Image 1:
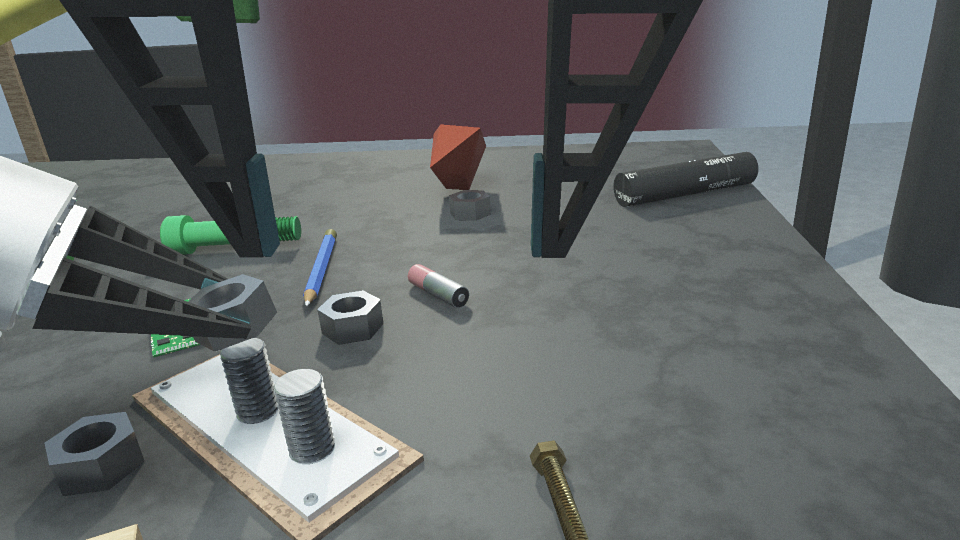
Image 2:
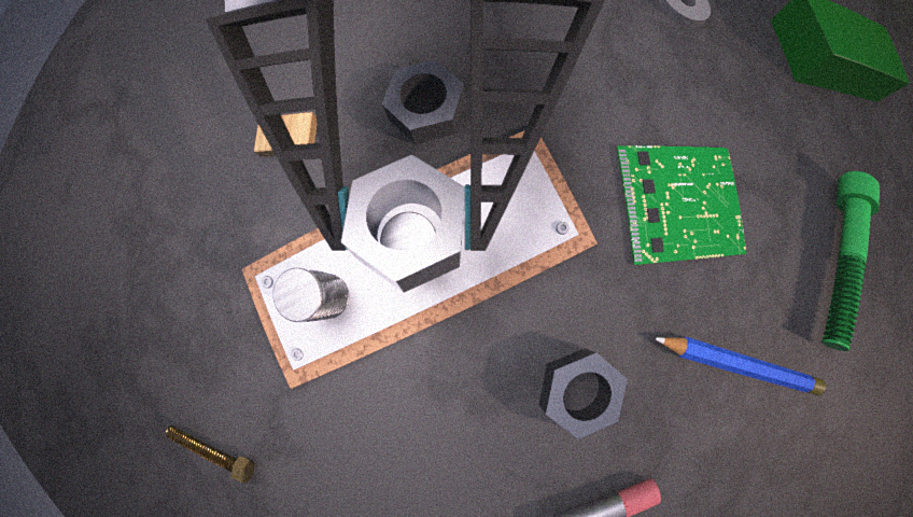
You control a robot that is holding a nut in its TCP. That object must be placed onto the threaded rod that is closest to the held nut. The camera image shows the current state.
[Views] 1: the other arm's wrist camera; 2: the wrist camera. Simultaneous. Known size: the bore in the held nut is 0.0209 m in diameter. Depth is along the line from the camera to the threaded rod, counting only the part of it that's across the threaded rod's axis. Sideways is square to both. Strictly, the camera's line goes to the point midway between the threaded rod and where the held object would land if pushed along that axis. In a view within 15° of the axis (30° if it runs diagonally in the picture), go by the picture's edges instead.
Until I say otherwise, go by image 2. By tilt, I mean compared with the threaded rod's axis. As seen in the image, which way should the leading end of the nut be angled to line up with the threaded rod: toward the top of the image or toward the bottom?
top
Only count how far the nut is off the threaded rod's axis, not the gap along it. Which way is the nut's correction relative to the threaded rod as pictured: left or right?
Left
